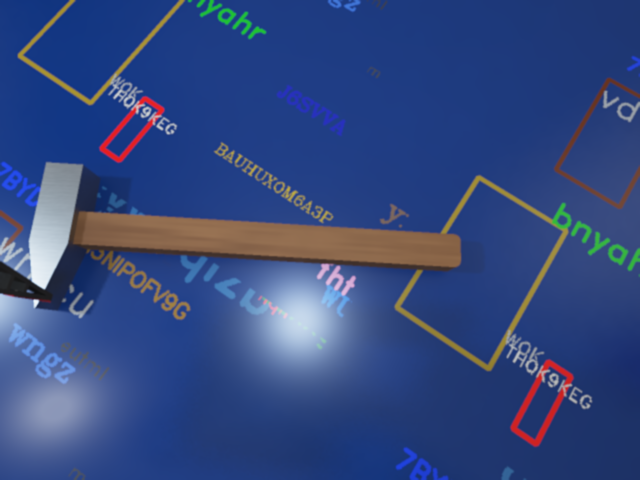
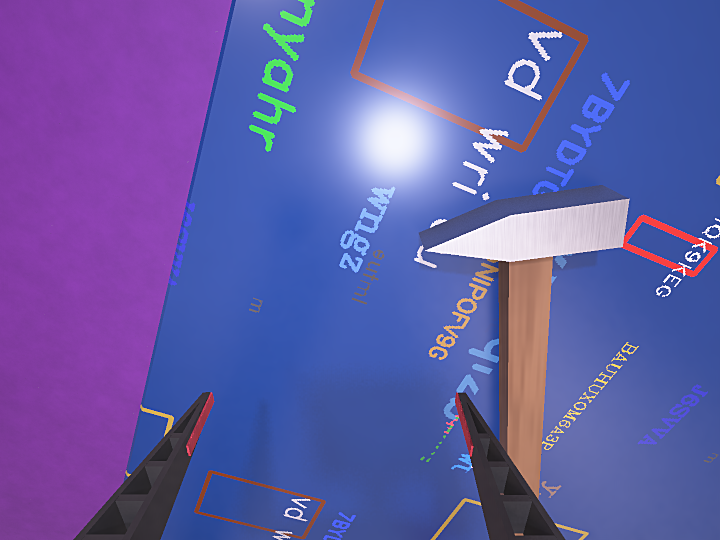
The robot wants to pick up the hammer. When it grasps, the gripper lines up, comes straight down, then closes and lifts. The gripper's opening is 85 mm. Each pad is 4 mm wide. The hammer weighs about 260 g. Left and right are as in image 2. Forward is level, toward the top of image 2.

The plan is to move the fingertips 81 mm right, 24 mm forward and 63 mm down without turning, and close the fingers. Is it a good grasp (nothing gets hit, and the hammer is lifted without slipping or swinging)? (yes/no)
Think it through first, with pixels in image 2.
Open fingertips: [425, 258] and [610, 258]
Their height above the table: 7 mm
Way in: clear.
The fingers overlap it by 9 mm from their tips.
Width at the pads: 19 mm
Once gripped, the pads press on it about 10° from head-on.
Weight: about 260 g
Center of mass: [531, 262], 1 mm horizontally from the middle of where it's gripped
The pads can hold that.
Answer: yes

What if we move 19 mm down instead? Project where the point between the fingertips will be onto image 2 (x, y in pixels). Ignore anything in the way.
[337, 362]

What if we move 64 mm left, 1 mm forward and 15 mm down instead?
[168, 365]
